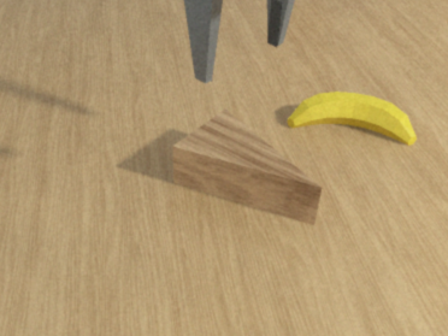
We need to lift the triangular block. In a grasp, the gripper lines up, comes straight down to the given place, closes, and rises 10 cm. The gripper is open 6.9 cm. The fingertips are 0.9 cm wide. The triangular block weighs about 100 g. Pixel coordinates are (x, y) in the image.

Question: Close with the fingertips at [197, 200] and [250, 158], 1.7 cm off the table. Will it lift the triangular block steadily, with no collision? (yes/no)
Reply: no
